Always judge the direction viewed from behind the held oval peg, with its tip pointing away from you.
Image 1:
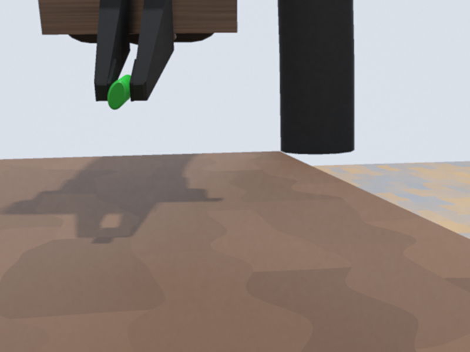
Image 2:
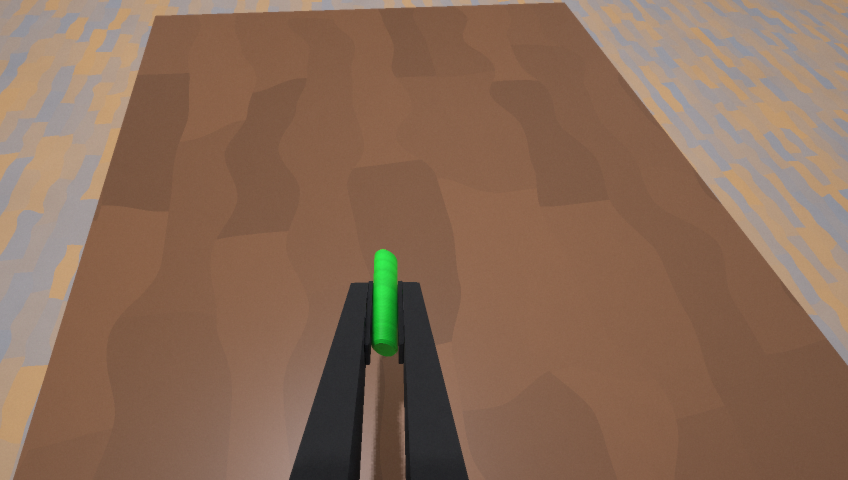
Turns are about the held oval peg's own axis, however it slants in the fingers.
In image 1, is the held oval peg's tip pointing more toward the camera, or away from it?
Toward
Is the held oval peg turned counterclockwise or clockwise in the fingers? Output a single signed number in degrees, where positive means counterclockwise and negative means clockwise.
16
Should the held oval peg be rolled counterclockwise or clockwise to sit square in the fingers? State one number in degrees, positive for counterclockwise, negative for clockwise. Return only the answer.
-16
